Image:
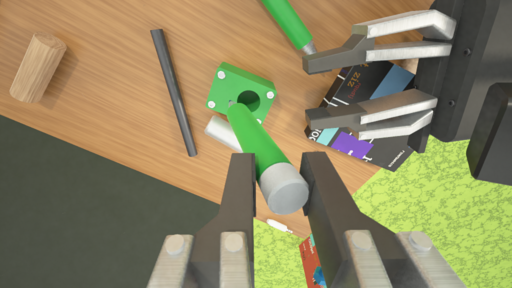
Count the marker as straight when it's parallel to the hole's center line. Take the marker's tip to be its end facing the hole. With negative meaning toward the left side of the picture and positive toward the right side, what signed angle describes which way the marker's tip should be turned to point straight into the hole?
+15°
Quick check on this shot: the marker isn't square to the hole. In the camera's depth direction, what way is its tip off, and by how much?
Away from the camera, 4°
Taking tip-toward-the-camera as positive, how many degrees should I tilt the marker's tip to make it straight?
4 degrees
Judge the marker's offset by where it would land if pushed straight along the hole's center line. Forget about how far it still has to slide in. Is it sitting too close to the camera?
Yes
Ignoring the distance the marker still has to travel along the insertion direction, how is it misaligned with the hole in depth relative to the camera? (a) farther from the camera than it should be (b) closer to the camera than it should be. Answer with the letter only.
b
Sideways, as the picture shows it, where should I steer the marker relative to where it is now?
Further right
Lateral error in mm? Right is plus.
-17.2 mm
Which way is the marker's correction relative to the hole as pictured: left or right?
Right
